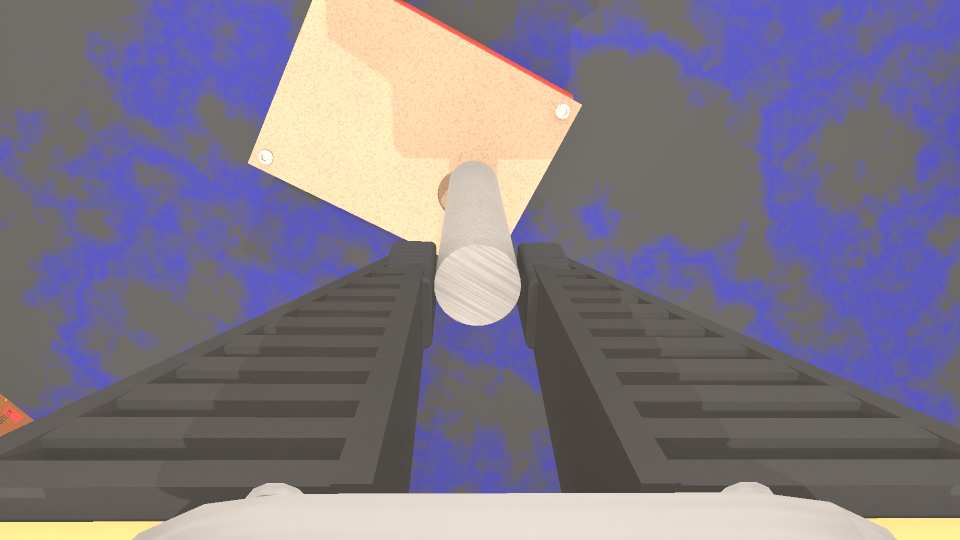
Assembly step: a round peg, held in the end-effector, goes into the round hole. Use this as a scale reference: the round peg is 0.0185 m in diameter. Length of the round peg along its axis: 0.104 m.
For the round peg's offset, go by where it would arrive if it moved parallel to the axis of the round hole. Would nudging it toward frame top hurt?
Yes
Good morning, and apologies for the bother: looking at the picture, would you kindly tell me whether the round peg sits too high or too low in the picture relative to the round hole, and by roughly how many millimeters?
Too high, by 5.2 mm
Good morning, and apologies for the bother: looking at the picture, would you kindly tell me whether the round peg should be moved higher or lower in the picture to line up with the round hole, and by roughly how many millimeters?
Lower, by 5.2 mm
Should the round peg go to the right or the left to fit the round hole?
It should go to the left.
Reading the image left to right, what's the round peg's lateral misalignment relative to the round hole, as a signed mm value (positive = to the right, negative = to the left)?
+4.2 mm
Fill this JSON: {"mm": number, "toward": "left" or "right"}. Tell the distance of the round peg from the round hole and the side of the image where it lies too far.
{"mm": 4.2, "toward": "right"}
